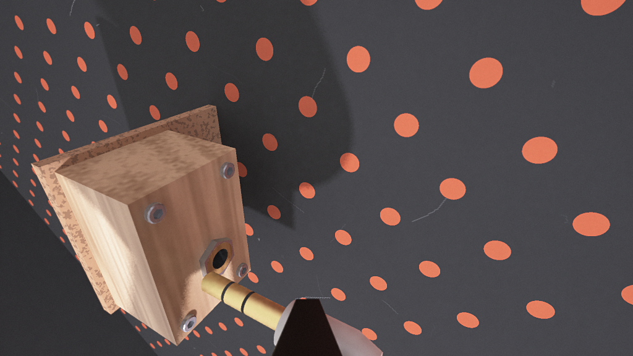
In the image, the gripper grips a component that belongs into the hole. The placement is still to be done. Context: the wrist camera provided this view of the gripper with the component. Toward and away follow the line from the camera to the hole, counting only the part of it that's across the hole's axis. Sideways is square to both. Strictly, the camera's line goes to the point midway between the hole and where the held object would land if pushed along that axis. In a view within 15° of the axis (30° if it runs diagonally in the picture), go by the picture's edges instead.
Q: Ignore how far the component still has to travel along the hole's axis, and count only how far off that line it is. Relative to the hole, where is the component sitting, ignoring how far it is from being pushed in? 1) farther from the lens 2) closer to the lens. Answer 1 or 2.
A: 2
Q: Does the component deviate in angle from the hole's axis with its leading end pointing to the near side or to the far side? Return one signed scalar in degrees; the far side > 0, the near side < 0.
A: 0
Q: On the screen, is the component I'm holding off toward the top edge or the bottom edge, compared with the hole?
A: bottom
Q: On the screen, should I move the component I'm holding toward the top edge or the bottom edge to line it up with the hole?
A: top
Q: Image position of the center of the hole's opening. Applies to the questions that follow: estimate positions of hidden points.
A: (220,258)
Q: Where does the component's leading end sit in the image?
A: (206,280)
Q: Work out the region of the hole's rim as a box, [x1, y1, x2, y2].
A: [212, 248, 227, 268]
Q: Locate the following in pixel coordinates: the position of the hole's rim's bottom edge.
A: (214,268)
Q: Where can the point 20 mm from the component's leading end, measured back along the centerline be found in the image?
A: (257,307)
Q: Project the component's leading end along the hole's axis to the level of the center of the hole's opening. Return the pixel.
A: (199,276)
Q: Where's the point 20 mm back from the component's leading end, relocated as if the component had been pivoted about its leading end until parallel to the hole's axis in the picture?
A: (257,307)
